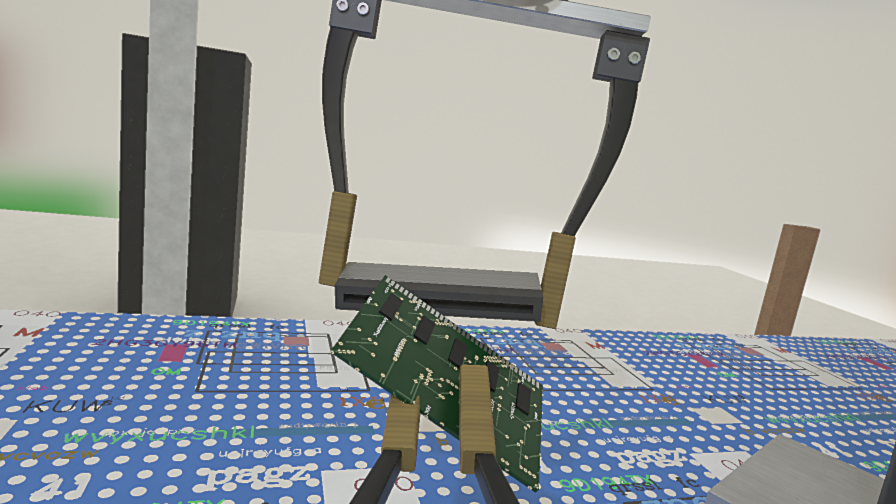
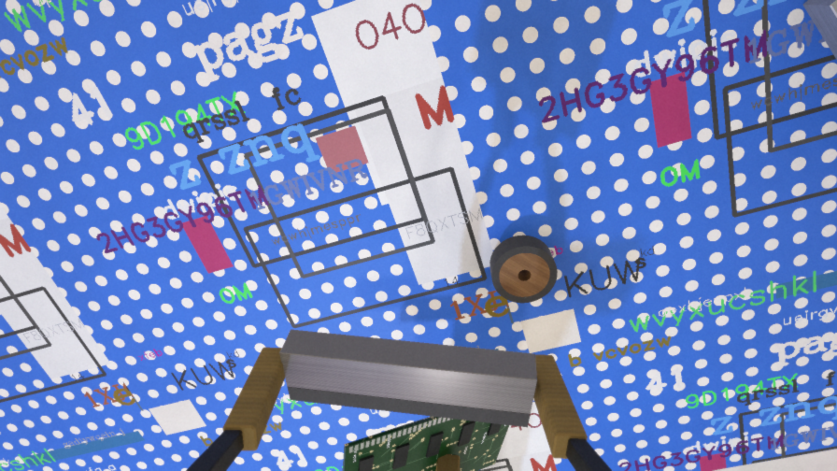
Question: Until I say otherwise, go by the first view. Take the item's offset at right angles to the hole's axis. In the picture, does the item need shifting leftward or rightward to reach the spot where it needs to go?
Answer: It needs shifting leftward.

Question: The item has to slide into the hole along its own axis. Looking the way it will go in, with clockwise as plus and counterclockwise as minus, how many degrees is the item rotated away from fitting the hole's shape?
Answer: +32°

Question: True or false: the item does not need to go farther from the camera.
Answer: True

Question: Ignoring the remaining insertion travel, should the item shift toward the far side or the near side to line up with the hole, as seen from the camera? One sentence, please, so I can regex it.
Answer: It should shift toward the near side.

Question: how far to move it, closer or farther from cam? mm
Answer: closer, 3.9 mm

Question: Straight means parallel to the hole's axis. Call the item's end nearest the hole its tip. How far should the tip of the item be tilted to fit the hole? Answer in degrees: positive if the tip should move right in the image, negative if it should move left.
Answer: -7°

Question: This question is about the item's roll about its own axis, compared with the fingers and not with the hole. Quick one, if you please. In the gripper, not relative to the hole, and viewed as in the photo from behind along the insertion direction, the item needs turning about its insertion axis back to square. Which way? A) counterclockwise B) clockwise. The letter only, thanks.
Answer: A

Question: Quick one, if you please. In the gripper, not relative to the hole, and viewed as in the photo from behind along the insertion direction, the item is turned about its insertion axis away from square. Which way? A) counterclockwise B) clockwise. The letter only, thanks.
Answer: B

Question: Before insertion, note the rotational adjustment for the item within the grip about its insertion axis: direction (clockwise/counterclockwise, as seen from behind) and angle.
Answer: Counterclockwise, 32°
